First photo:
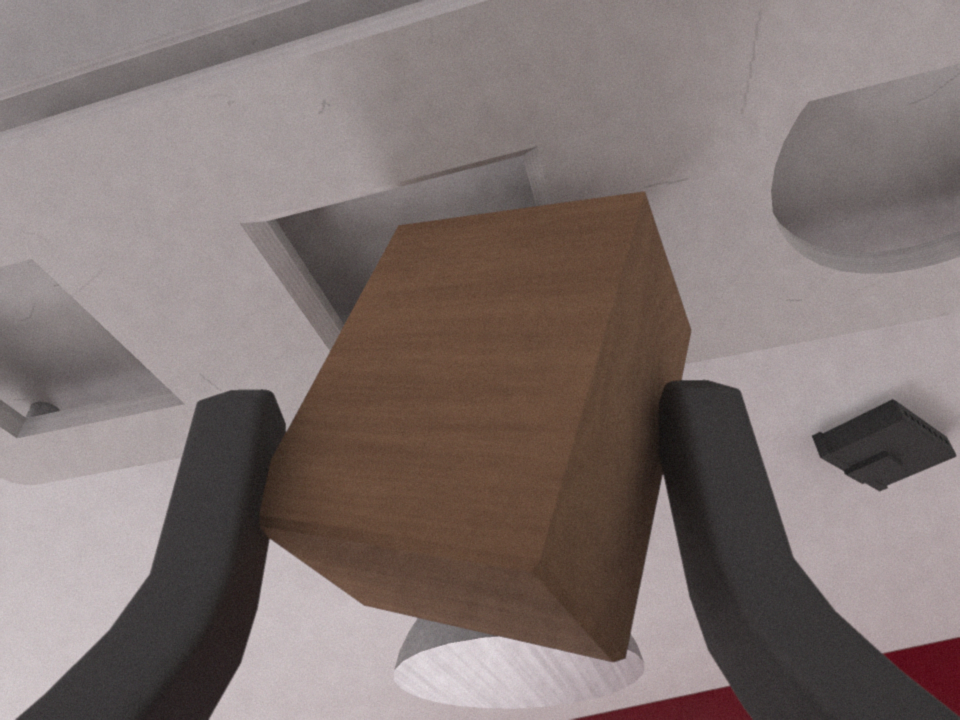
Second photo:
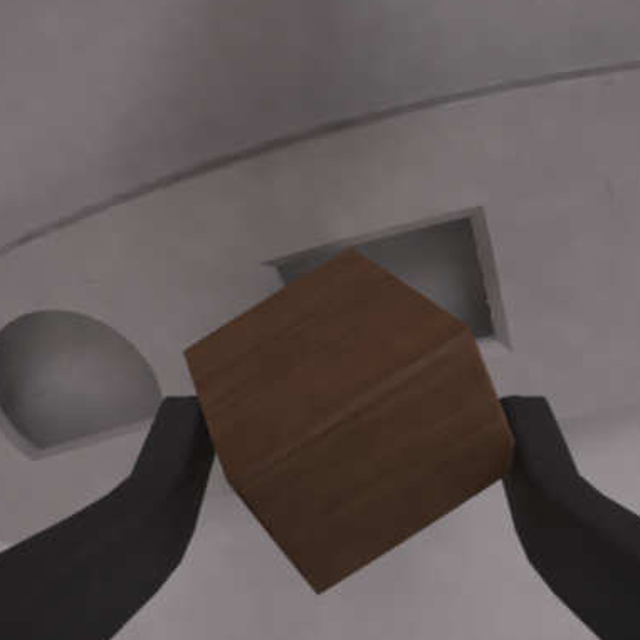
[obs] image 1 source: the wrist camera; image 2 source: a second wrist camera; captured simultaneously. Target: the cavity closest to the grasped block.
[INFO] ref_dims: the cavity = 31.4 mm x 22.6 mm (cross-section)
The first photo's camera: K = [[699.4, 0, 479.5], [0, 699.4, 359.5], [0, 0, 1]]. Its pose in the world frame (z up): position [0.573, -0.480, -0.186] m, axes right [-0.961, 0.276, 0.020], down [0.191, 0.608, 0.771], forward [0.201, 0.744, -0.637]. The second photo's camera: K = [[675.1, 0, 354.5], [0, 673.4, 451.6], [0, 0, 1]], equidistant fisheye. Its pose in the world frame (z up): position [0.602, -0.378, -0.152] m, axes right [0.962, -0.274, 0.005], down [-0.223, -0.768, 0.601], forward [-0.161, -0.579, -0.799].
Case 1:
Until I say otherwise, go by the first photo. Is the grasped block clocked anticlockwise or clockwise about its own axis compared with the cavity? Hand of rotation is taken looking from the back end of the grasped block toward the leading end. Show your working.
Across its leading end, its midline runs from [445, 280] to [664, 262]
Matched to the cavity, that would run from [438, 268] to [668, 277]
So it's rolled about 9° anticlockwise
Answer: Anticlockwise

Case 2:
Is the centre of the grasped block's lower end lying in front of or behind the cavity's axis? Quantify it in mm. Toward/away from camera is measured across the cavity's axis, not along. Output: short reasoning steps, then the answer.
The first photo: leading end at [545, 272], cavity at [421, 270]
The second photo: leading end at [297, 349], cavity at [391, 308]
Let g be the gap along the axis, d the offset away from the first photo's camera, and s the offset to the right in the first photo
s ≈ 14.8 mm
In the first photo it looks -0.6 mm out along the axis: 0.68 g + 0.72 d - 0.09 s = -0.6
In the second photo it looks 4.4 mm out along the axis: 0.42 g - 0.9 d - 0.1 s = 4.4
Solving: g = 5.4 mm, d = -4.0 mm
Answer: 4.0 mm in front

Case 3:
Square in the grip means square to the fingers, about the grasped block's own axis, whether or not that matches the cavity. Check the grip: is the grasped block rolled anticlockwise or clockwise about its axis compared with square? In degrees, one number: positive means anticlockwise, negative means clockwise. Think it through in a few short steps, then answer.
Across its leading end, its midline runs from [445, 280] to [664, 262]
Square in the fingers, that would run from [432, 244] to [665, 302]
So it's rolled about 26° anticlockwise
Answer: 26

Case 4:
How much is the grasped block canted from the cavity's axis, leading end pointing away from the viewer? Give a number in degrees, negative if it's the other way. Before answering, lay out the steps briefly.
If it were straight, the grasped block would be seen about 44° from end-on
It's seen about 50° from end-on
Its back end leans 50 - 44 = 6° away from the viewer, so its leading end points toward the viewer
Answer: -6
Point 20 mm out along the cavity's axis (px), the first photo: [415, 399]
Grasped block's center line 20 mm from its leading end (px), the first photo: [492, 417]
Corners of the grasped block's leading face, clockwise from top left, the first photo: [408, 224], [641, 192], [685, 321], [477, 329]
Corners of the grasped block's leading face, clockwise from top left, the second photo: [188, 350], [347, 252], [396, 349], [251, 440]
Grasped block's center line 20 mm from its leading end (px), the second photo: [338, 403]
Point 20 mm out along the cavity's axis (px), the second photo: [398, 371]
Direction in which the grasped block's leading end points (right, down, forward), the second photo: [-0.34, -0.48, 0.81]
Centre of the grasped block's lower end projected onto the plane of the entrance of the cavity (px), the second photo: [299, 333]
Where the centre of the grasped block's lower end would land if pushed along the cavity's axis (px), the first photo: [541, 241]
